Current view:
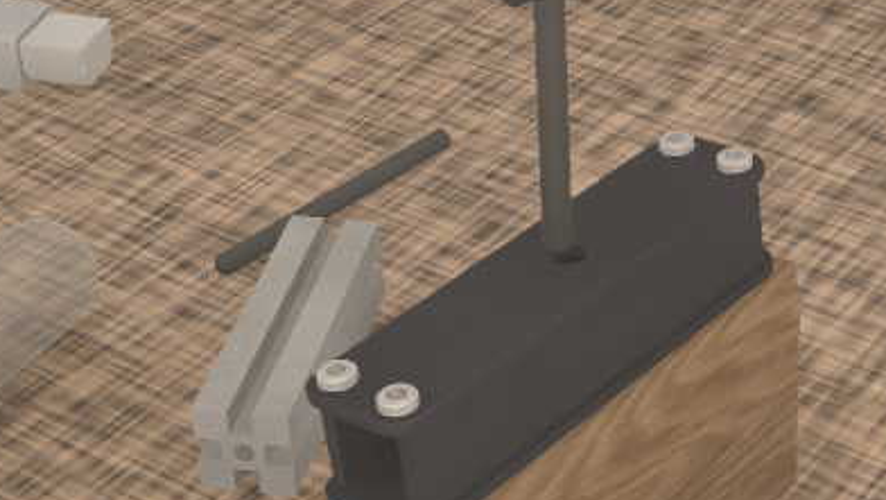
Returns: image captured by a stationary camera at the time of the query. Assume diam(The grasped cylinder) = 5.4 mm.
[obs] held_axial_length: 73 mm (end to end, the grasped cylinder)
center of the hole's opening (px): (570, 254)
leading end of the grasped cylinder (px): (557, 252)
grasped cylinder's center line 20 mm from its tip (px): (554, 148)

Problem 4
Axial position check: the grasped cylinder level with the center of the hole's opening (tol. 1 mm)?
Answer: yes
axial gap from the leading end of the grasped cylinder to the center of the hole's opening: 0.4 mm
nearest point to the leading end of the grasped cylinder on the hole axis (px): (570, 252)
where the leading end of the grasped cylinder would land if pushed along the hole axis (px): (558, 254)

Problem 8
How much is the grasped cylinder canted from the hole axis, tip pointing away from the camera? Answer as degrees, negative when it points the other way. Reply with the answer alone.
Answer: -5.8

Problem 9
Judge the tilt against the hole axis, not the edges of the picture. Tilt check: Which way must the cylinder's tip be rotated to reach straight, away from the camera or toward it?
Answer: The tip must be rotated 5.8° away from the camera.

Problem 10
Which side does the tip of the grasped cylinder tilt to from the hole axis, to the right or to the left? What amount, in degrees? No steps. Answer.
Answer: 5.1 deg left
